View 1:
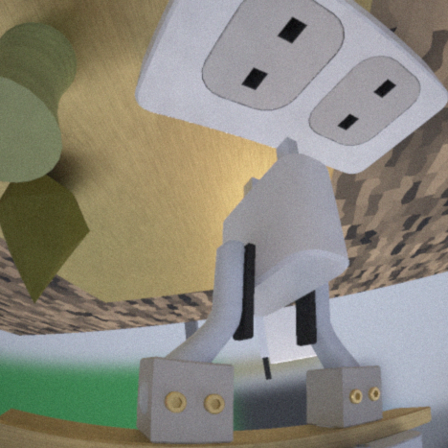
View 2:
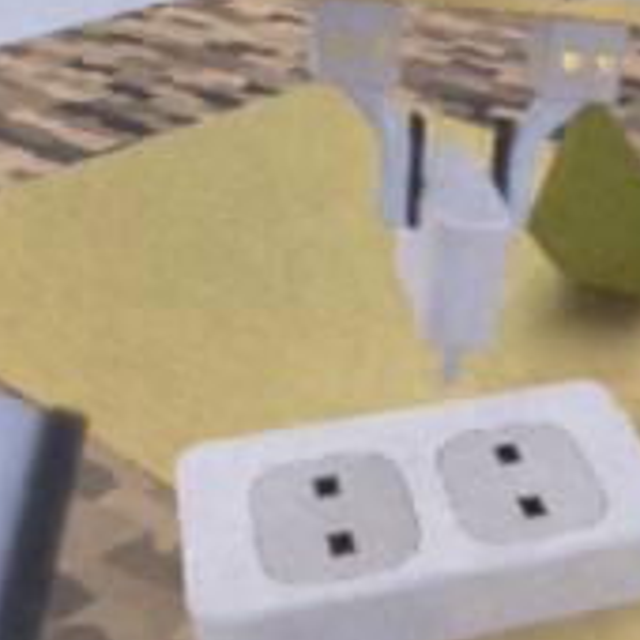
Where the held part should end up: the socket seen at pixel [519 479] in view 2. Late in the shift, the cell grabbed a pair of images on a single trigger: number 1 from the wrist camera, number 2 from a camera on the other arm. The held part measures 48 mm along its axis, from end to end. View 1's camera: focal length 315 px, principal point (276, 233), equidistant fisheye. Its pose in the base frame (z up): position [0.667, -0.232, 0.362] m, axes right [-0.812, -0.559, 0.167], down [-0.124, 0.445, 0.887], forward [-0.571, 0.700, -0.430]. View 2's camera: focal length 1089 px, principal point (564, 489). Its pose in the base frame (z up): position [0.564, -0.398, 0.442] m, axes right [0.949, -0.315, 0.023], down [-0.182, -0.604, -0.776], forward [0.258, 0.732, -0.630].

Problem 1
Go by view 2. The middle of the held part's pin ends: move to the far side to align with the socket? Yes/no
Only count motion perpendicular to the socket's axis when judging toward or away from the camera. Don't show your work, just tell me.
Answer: No
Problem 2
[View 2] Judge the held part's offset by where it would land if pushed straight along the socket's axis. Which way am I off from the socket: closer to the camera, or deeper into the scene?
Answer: Deeper into the scene.
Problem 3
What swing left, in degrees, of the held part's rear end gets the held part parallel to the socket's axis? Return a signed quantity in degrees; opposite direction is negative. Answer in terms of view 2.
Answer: 9
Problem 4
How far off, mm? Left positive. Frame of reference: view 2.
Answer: 20.1 mm
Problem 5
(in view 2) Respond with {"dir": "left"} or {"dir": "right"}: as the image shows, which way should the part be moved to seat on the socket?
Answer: {"dir": "right"}
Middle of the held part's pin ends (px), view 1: (268, 164)
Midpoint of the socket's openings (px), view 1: (272, 55)
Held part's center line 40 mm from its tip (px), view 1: (276, 265)
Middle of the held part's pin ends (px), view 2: (435, 357)
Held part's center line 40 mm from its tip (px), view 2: (453, 212)
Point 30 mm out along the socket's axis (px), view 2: (519, 378)
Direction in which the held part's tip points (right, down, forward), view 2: [-0.18, 0.76, 0.62]
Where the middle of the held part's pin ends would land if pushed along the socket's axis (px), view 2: (439, 423)
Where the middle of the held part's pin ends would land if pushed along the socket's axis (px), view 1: (260, 124)
